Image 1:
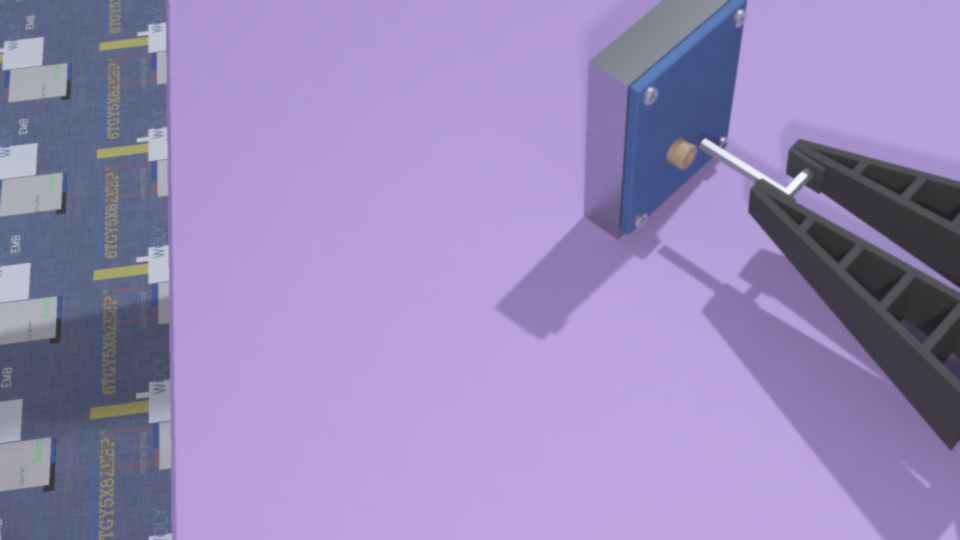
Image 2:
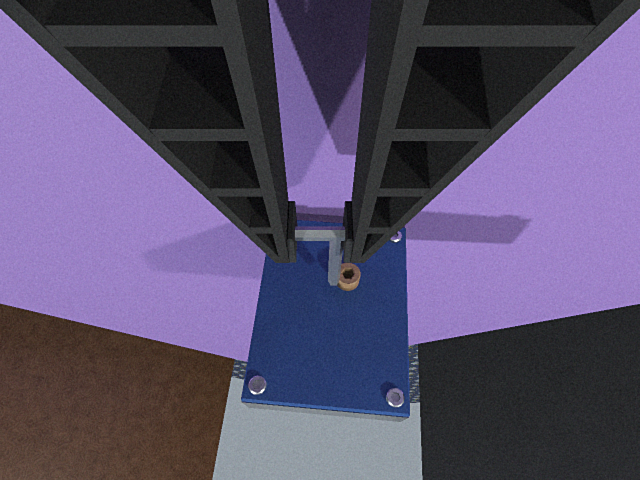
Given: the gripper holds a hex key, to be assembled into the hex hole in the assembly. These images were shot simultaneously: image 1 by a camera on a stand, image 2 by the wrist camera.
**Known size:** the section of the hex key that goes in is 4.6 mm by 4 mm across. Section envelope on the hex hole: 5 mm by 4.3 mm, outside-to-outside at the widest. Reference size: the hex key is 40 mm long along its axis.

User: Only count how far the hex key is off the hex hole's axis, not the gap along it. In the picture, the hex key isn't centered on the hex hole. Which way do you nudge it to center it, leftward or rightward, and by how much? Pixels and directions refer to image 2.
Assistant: Rightward, 5.4 mm

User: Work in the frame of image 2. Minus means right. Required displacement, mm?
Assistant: -5.4 mm

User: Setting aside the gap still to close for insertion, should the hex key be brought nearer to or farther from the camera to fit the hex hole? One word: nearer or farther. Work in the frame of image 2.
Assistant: farther
